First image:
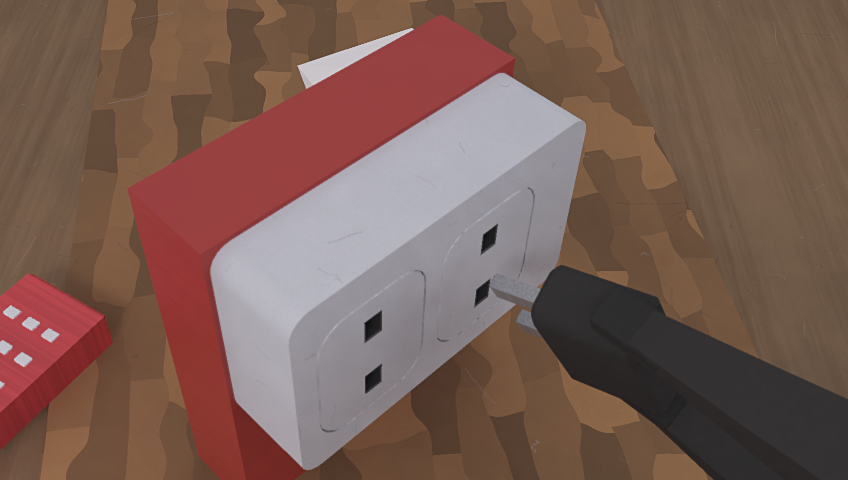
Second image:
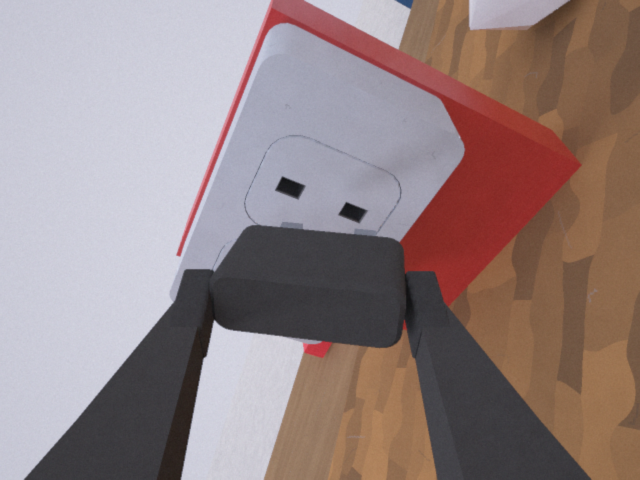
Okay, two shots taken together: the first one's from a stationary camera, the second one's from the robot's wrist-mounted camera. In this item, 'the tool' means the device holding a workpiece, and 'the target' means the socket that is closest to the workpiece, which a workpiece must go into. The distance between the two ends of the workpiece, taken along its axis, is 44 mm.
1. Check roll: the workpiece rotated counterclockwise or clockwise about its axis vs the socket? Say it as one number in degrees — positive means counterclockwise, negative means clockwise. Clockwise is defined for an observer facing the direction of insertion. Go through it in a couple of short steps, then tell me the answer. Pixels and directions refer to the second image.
Across its tip, its midline runs from (282, 227) to (375, 235)
Matched to the socket, that would run from (286, 209) to (369, 252)
So it's rolled about 24° counterclockwise
Answer: 24
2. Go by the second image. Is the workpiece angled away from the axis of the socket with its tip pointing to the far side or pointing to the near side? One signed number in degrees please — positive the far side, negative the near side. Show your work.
Tip at (328, 231)
30 mm back along its center line: (313, 280)
If it were straight, that would be at (332, 303)
The difference has a component of 20.2 px to the near side
At about 2.81 px/mm, that's 20.2 / 2.81 = 7.2 mm
Its rear end leans asin(7.2 / 30) = 14° that way, so its tip points to the far side
Answer: 14
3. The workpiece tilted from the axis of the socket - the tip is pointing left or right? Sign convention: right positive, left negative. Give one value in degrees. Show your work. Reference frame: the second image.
Tip at (328, 231)
30 mm back along its center line: (313, 280)
If it were straight, that would be at (332, 303)
The difference has a component of 17.2 px left
At about 3.98 px/mm, that's 17.2 / 3.98 = 4.3 mm
Its rear end leans asin(4.3 / 30) = 8° that way, so its tip points right
Answer: 8
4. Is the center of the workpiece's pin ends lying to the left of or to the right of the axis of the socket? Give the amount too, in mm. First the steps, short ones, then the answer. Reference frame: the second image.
Tip at (328, 231), socket at (322, 200)
Gap along the axis ≈ 11.0 mm
Pushed straight in, it lands at (327, 210)
Its miss has a component of 4.8 px right
Scale that way ≈ 3.14 px/mm
Offset = 4.8 / 3.14 = 1.5 mm
Answer: 1.5 mm right
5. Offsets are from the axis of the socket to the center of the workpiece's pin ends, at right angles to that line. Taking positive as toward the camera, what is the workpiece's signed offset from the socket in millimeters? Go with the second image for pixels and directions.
-3.8 mm
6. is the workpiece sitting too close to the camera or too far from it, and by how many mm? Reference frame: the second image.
too far from the camera, 3.8 mm
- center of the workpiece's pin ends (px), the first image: (508, 302)
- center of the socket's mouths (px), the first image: (485, 267)
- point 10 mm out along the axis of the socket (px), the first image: (513, 287)
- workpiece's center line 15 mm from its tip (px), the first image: (557, 321)
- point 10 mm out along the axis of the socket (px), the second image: (323, 219)
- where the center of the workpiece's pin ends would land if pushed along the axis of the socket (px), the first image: (478, 279)
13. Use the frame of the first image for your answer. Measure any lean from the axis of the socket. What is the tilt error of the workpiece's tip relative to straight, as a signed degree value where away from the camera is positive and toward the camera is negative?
+7°
